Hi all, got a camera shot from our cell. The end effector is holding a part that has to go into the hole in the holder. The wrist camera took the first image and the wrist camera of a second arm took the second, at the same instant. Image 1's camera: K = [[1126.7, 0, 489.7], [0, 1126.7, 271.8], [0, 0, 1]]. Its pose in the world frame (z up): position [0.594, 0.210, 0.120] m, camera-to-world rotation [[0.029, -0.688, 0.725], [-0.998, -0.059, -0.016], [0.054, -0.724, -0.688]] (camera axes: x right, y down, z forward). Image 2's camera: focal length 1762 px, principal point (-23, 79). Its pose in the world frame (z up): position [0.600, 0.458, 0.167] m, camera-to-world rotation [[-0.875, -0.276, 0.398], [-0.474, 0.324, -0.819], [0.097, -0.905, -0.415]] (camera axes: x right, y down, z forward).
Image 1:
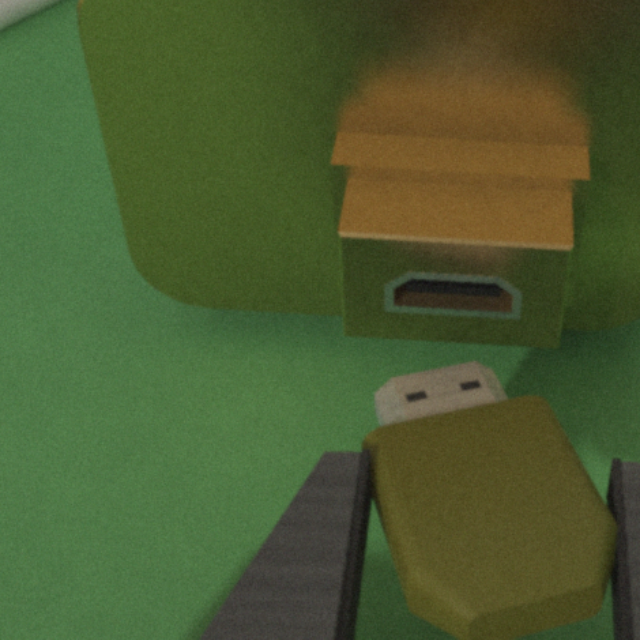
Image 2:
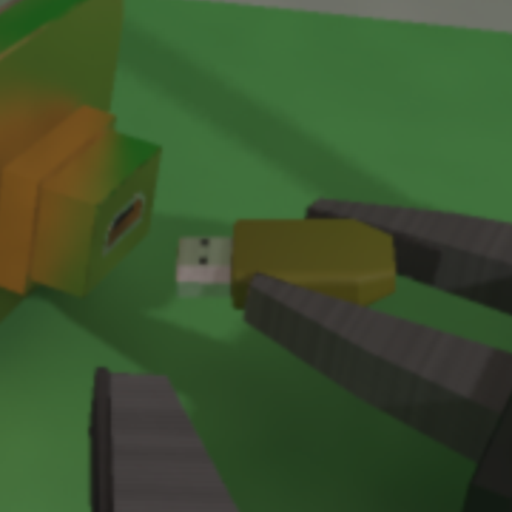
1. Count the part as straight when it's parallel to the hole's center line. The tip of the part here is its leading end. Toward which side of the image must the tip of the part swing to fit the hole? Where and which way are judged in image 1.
Right

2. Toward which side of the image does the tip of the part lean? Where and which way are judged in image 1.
Left

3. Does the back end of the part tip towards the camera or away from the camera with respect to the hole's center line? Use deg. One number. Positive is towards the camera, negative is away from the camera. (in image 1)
12

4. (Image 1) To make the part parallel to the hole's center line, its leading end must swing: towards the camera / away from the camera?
towards
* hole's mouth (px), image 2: (125, 220)
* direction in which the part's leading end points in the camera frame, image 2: [-0.98, 0.02, 0.18]
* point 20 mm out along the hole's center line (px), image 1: (443, 427)
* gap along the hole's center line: 10.9 mm
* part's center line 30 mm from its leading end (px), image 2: (363, 263)
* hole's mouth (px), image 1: (453, 295)
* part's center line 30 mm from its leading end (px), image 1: (519, 577)
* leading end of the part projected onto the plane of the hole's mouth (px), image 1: (439, 315)

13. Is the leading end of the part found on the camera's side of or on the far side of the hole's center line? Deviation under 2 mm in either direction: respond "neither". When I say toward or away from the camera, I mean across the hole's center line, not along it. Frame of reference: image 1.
far side

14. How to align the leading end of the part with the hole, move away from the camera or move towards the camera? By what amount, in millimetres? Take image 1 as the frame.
towards, 3.6 mm
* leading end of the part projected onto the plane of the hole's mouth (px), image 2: (118, 242)
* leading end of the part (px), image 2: (178, 263)
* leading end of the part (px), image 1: (433, 383)
